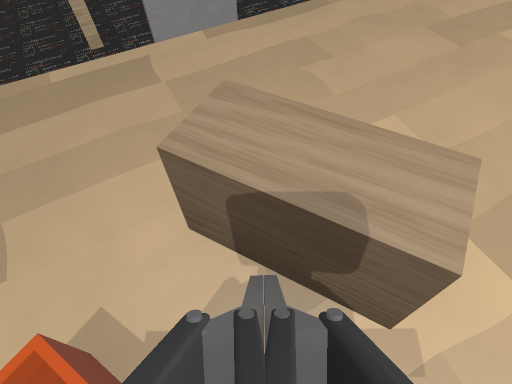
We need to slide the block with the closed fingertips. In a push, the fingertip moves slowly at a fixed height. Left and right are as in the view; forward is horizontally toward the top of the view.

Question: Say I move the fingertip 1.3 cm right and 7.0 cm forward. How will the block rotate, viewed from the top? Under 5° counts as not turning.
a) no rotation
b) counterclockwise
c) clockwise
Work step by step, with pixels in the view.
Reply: The push goes from (263, 301) to (286, 168).
In the view, it goes mostly up.
The center of mass is at (304, 200).
The push's line passes left of the center of mass.
Pushing up, left of the center of mass, turns it clockwise.
Answer: c

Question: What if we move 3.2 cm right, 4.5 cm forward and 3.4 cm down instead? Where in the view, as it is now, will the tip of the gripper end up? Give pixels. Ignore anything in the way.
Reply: (318, 240)

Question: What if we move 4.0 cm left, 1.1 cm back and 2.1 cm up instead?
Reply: (142, 315)

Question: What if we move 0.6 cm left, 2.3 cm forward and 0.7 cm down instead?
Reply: (251, 255)

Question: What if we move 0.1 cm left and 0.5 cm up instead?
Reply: (262, 297)
